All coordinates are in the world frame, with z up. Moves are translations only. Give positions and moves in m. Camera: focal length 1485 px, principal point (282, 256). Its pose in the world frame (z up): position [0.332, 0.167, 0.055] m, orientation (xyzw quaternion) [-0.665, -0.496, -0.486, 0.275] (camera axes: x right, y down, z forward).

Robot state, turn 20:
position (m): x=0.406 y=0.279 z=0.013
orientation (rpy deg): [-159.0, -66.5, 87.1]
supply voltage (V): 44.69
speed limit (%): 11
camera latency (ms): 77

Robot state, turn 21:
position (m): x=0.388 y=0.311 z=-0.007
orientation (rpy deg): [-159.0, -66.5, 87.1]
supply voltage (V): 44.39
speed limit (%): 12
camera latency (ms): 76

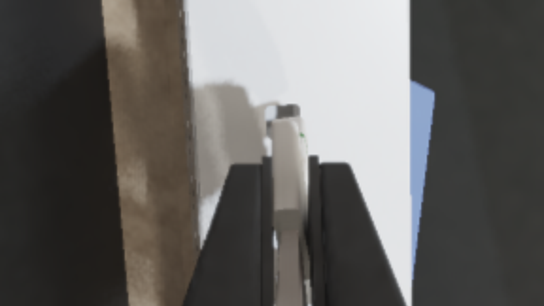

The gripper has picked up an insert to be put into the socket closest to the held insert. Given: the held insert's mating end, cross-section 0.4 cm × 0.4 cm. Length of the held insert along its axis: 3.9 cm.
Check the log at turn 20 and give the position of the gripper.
x=0.406 y=0.279 z=0.013
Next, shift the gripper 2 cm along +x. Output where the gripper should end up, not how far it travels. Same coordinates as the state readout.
x=0.408 y=0.311 z=-0.007
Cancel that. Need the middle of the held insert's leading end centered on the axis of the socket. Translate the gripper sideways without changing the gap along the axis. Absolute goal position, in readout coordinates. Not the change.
x=0.388 y=0.311 z=-0.007
